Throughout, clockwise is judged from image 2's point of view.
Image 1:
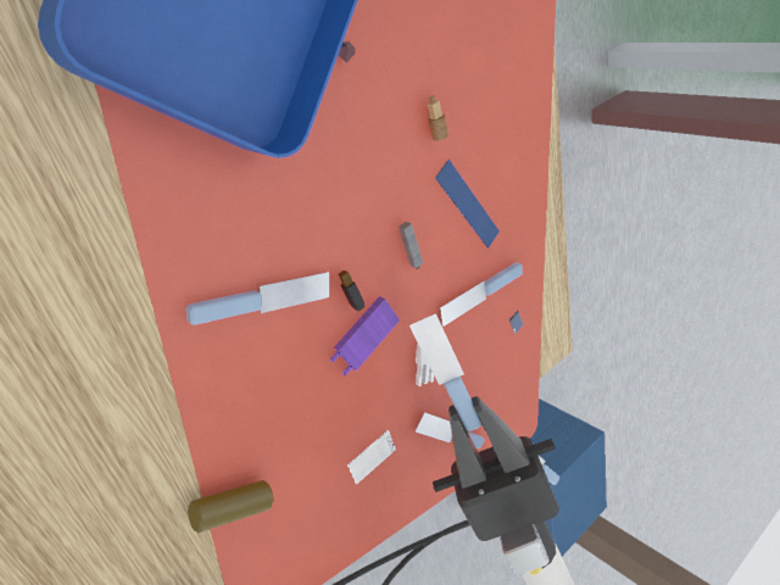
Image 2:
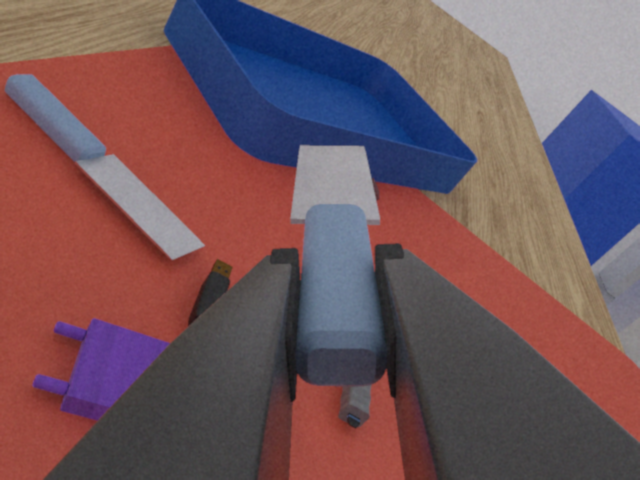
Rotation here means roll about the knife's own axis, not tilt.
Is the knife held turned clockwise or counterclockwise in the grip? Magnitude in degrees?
clockwise, 3 deg
